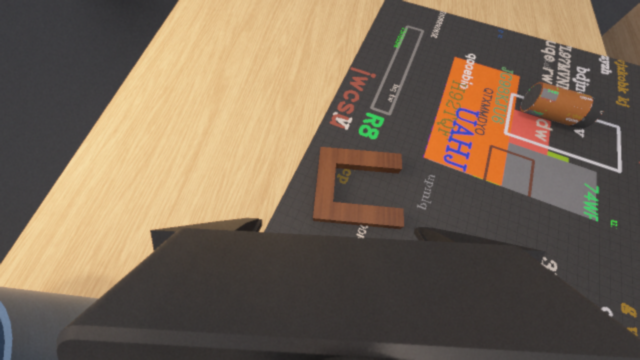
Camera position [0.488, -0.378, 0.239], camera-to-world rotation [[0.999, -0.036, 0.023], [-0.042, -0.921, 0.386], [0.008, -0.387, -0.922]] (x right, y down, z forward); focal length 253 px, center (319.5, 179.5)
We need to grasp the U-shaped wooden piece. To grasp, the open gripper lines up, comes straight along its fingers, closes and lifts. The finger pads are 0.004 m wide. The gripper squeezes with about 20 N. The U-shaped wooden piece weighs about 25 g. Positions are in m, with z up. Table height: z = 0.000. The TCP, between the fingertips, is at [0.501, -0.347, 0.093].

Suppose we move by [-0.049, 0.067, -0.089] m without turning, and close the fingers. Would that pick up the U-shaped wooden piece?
No.

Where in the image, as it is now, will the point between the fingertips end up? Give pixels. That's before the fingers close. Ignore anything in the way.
[277, 180]

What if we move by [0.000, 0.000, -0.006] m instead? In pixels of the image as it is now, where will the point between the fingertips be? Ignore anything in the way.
[337, 228]

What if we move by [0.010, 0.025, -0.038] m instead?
[345, 204]
